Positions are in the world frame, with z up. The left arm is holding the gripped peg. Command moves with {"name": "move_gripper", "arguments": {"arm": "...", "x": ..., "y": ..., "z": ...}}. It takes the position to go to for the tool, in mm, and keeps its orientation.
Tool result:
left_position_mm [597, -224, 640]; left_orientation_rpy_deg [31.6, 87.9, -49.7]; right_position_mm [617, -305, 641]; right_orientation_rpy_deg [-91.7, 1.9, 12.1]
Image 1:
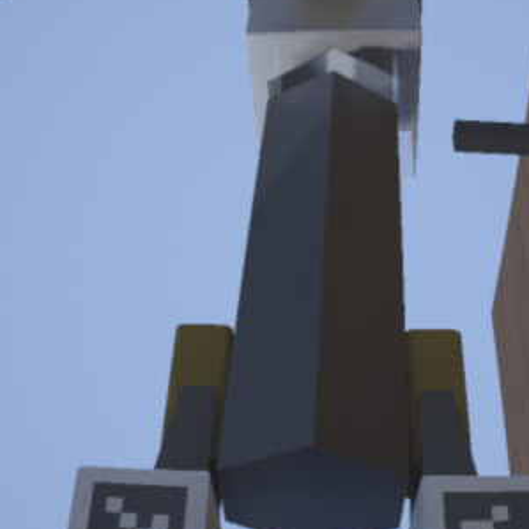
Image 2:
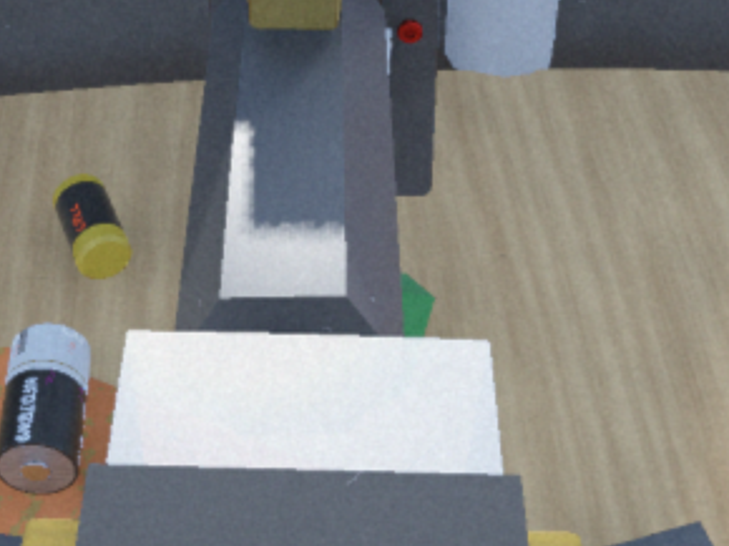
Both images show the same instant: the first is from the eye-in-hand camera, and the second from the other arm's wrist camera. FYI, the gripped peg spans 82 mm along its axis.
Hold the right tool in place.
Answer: {"name": "move_gripper", "arguments": {"arm": "right", "x": 617, "y": -305, "z": 641}}
